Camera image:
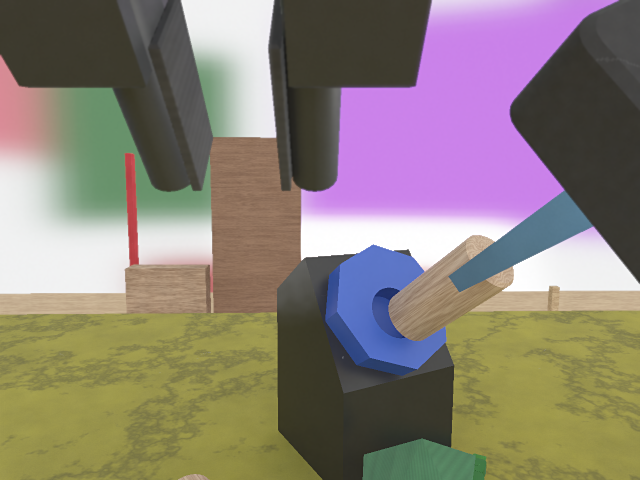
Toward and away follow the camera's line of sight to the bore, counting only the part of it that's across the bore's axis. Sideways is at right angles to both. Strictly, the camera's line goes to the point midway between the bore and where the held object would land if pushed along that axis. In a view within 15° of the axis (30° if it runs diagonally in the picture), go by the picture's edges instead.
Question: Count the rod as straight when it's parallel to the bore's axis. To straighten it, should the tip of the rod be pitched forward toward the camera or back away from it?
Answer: The tip should be pitched back away from the camera.

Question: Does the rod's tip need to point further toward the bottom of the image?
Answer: No

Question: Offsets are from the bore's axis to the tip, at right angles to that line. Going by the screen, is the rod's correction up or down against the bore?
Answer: The correction is up on the screen.

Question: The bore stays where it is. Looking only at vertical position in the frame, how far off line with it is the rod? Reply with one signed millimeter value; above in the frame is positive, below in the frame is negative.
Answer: -6.6 mm
